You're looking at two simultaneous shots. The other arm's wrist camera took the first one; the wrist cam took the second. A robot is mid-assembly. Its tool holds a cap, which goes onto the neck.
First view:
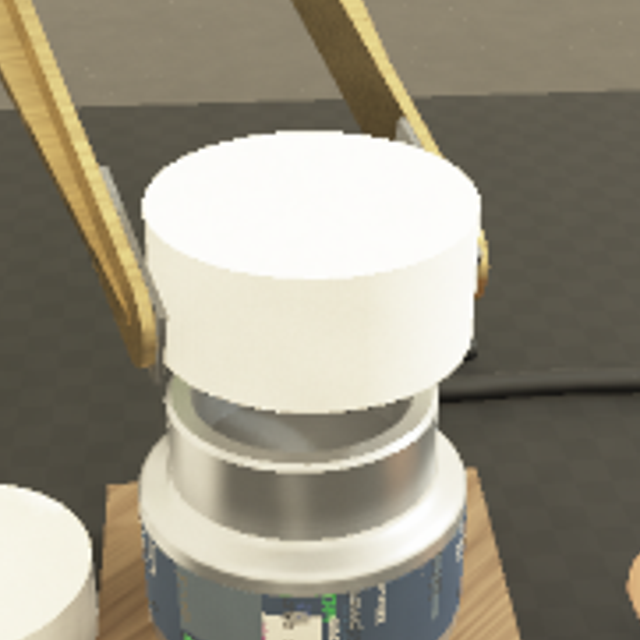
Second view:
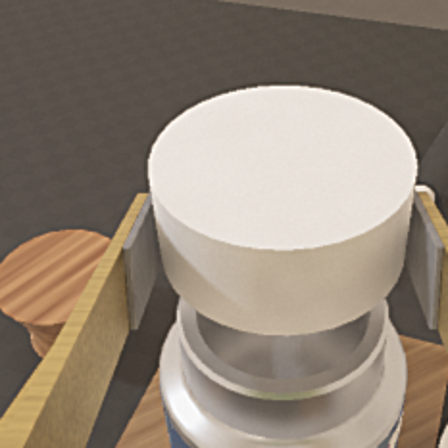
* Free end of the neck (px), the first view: (302, 388)
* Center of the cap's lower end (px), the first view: (312, 327)
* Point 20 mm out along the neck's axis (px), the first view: (300, 294)
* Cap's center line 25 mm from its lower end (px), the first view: (311, 198)
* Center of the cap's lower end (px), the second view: (282, 240)
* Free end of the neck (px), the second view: (282, 306)
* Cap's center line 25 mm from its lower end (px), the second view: (282, 156)
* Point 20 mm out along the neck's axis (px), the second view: (282, 248)
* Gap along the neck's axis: 17 mm
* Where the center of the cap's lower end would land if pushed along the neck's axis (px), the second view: (283, 288)
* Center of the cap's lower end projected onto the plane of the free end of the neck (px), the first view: (313, 404)

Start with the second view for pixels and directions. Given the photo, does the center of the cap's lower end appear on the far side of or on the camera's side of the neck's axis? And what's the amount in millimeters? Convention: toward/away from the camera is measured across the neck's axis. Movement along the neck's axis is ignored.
Far side, 6 mm

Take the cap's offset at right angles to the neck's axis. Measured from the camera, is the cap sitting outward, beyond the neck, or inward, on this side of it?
Outward

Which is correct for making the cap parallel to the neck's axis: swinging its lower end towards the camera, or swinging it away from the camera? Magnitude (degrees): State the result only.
0°

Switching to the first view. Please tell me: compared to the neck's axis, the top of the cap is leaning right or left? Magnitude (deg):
0°

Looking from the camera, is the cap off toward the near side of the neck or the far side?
Near side

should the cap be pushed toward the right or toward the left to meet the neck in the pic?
toward the left

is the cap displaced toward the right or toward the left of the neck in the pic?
toward the right
